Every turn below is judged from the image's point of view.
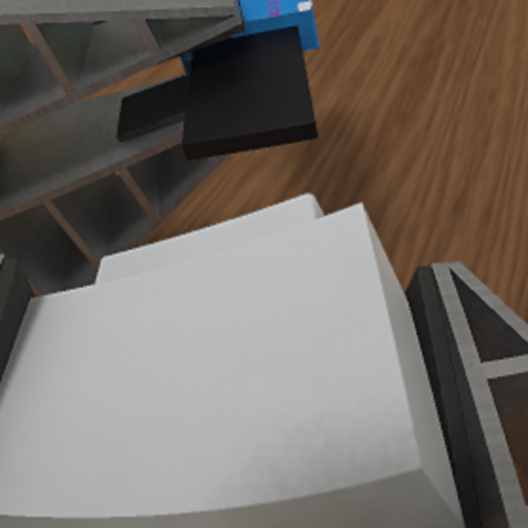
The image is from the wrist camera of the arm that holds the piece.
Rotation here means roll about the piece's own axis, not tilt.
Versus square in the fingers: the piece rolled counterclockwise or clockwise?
counterclockwise
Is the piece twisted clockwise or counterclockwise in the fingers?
counterclockwise
